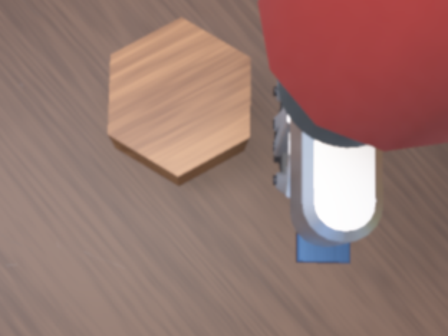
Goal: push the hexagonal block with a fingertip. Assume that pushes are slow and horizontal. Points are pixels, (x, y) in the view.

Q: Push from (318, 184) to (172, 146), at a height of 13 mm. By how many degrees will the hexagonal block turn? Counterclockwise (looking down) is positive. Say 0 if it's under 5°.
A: -17
